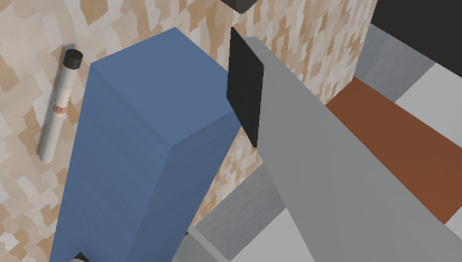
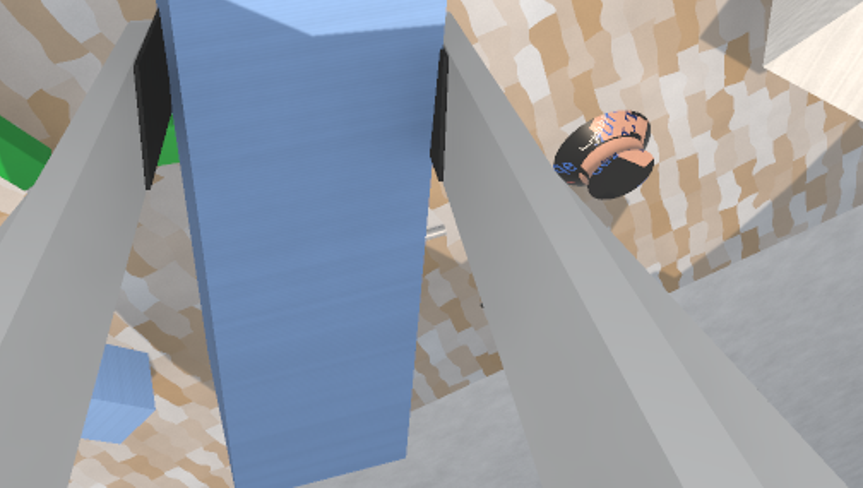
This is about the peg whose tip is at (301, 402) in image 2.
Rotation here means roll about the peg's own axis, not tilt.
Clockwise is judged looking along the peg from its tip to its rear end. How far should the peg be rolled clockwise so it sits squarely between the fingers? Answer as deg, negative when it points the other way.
-13
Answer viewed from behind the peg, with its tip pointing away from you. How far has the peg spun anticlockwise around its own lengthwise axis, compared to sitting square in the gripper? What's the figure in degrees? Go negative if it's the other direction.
13
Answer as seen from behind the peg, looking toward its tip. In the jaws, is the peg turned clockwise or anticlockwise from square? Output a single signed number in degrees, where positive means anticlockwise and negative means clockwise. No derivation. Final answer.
13
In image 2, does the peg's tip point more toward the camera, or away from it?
away
